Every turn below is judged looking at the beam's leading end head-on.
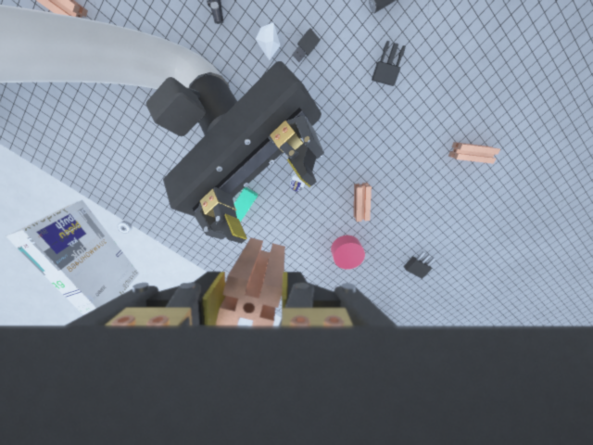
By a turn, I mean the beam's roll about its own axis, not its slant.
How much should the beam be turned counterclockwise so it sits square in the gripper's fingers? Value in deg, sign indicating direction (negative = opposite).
-15
